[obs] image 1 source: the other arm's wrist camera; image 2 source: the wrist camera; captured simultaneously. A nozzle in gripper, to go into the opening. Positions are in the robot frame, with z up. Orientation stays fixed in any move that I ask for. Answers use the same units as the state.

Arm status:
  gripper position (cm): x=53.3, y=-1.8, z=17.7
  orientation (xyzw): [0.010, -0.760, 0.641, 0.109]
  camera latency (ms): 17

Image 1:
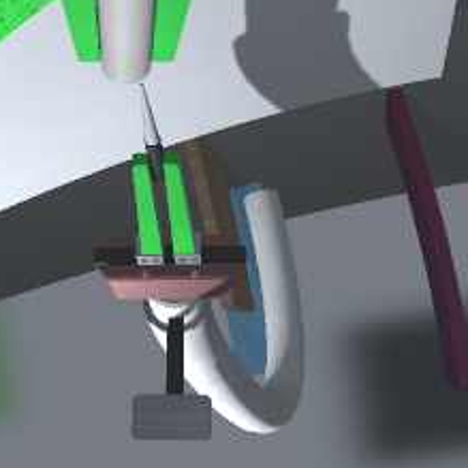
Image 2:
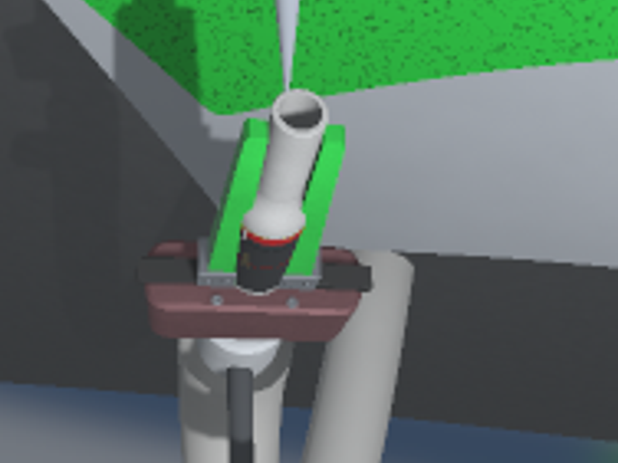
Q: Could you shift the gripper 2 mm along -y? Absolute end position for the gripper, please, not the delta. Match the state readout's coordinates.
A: x=53.3, y=-2.0, z=17.7
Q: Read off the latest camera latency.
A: 17 ms
